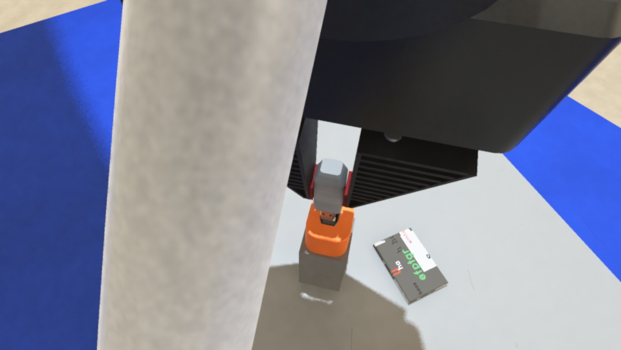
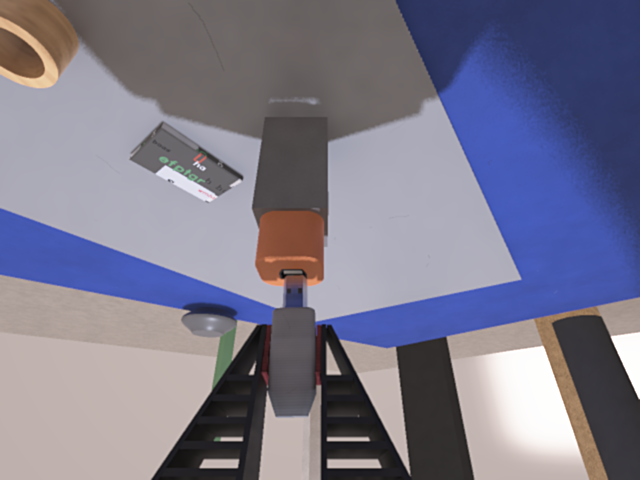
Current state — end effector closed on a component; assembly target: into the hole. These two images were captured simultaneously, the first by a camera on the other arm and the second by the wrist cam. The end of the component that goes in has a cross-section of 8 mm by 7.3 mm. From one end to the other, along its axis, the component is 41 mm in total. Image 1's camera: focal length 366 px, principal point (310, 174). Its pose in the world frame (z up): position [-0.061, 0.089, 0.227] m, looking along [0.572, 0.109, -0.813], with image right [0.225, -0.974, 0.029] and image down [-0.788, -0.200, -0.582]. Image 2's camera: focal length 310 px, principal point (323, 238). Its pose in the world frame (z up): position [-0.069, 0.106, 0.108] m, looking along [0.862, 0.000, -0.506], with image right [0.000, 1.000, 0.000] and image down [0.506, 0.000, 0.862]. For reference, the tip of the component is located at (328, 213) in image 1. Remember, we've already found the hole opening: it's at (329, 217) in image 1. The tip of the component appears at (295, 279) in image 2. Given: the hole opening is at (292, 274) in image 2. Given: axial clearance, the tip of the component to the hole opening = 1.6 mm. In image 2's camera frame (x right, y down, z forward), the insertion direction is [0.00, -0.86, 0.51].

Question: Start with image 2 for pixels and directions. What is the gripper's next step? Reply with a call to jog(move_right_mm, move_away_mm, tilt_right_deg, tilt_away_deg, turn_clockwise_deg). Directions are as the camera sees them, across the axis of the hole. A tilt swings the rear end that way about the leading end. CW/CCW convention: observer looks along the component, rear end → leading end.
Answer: jog(-1.1, -0.8, -1, 2, 0)
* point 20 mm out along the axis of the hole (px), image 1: (332, 196)
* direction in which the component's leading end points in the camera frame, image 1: [0.00, 0.56, 0.83]
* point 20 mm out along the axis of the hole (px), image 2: (289, 332)
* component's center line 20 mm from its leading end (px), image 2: (294, 338)
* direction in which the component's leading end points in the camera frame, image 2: [-0.02, -0.84, 0.54]
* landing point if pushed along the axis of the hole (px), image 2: (295, 275)
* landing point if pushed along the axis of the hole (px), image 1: (327, 215)
